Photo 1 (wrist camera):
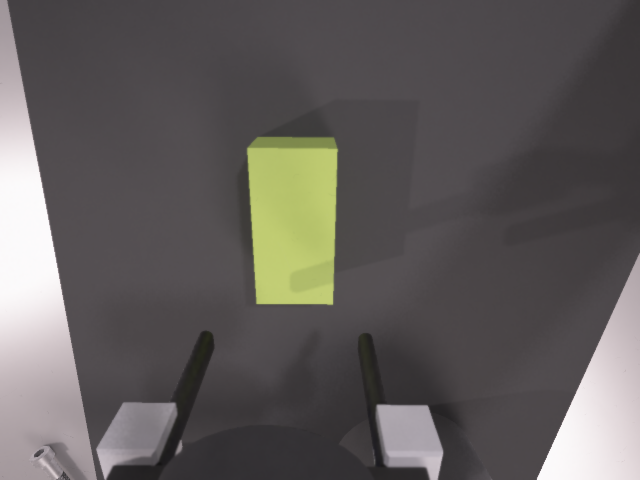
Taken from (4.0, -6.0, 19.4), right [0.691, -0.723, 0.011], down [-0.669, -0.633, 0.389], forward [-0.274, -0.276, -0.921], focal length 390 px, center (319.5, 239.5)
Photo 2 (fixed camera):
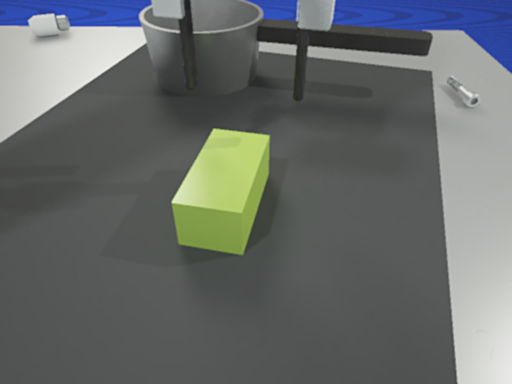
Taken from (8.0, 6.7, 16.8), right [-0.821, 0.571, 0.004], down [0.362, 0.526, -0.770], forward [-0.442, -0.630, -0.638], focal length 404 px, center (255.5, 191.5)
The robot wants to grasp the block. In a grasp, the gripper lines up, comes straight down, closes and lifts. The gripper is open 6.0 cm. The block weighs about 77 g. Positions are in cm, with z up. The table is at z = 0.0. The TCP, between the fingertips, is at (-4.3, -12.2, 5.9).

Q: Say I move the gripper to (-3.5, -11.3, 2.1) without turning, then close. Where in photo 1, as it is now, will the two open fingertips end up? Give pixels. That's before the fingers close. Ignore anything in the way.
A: (229, 272) and (349, 274)

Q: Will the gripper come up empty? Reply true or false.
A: false

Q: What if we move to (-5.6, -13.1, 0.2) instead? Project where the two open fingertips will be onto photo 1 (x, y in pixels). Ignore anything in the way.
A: (236, 300) and (342, 301)

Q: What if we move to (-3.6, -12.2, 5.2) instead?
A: (228, 319) and (366, 321)

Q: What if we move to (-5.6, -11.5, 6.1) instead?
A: (181, 353) and (324, 355)

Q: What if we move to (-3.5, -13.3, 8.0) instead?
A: (238, 378) and (399, 380)
